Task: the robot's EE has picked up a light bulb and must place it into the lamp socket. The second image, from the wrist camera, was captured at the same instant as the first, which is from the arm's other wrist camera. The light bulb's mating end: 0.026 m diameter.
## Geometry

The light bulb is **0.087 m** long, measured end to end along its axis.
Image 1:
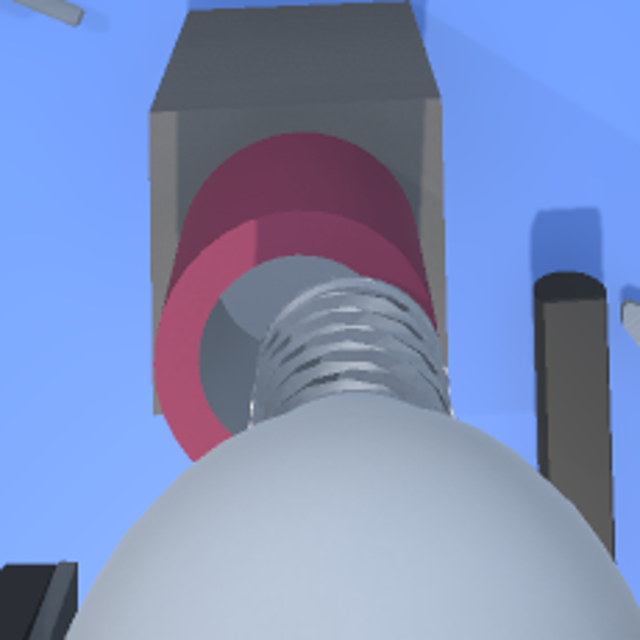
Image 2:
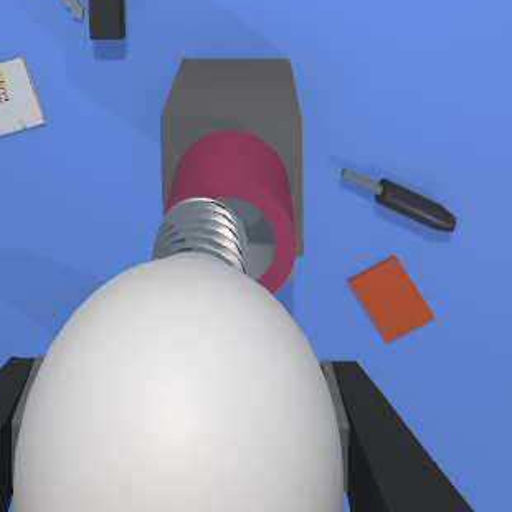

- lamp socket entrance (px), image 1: x=297, y=355
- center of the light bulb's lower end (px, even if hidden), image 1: x=350, y=365
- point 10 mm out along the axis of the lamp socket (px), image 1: x=296, y=400
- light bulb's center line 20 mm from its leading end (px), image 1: x=352, y=469
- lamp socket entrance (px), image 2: x=227, y=242
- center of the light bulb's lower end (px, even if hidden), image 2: x=202, y=238
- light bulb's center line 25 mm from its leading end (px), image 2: x=194, y=302
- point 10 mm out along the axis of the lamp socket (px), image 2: x=225, y=267
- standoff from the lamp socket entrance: 0.7 mm
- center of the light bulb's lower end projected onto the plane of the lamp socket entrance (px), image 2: x=202, y=236
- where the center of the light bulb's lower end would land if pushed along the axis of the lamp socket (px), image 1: x=350, y=362
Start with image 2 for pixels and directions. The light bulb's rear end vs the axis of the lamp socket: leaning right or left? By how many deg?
1° right
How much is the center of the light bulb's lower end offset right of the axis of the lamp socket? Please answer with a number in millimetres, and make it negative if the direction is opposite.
-7.3
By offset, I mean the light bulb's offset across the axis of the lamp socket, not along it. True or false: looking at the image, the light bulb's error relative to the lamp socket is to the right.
False
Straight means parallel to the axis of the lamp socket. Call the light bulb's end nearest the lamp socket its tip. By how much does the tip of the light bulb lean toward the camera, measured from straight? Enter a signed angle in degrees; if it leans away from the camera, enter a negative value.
-2°
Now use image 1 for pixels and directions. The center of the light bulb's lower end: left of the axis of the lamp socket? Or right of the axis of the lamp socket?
right
